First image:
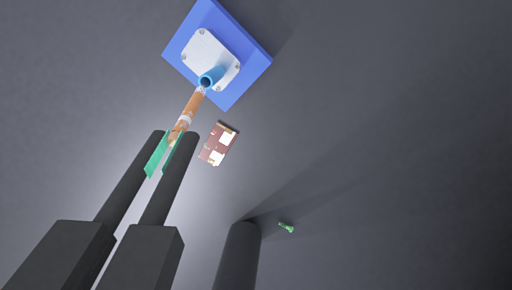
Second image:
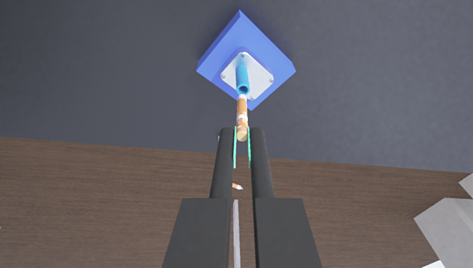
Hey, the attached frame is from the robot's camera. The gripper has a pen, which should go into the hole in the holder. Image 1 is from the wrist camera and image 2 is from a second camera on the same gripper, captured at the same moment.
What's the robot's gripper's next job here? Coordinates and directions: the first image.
Swing the pen's rear end 2° to the left and 12° toward the top of the picture, pivoting on its leading end. Move the pen 1.8 mm to the left. Then slide it straight in.
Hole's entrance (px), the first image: (205, 82)
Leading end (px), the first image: (204, 84)
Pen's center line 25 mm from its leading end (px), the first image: (197, 97)
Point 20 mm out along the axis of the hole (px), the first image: (198, 87)
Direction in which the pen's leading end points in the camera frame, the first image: [0.07, -0.65, 0.75]
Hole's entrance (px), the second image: (243, 90)
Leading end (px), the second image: (241, 94)
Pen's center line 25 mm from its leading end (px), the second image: (241, 103)
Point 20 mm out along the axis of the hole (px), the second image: (244, 100)
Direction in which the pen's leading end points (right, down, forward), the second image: [0.00, -0.52, 0.85]
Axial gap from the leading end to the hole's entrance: 8.9 mm
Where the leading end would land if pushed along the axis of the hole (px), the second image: (241, 89)
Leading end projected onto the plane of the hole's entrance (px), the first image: (207, 82)
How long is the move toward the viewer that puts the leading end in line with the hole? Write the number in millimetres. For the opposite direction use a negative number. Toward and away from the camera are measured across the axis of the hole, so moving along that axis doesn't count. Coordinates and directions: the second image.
-0.5
